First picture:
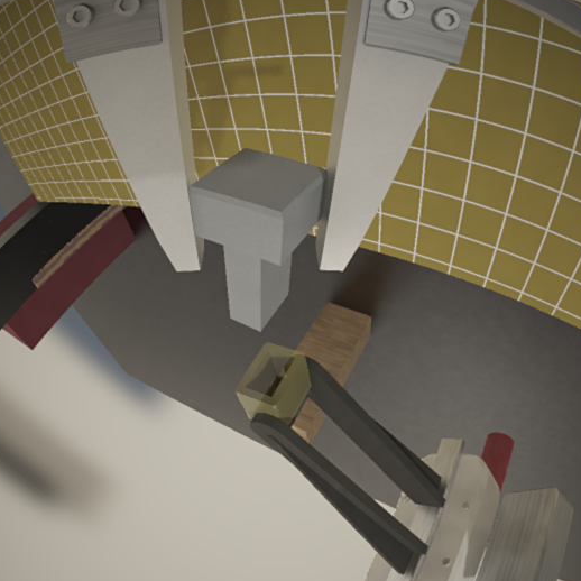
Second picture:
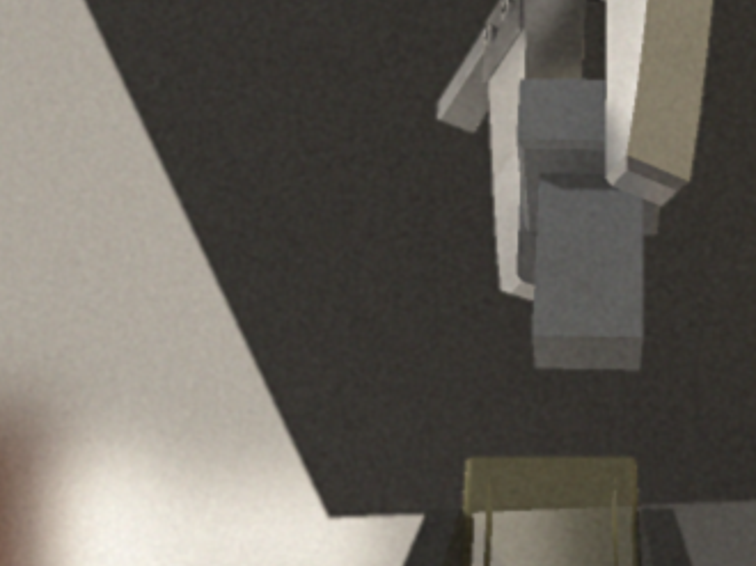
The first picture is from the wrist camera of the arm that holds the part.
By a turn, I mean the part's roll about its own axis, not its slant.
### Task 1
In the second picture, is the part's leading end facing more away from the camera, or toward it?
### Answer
toward

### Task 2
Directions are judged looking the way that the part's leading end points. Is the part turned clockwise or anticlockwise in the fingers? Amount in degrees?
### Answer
clockwise, 30.4°

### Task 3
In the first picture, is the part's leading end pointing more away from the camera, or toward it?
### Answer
away
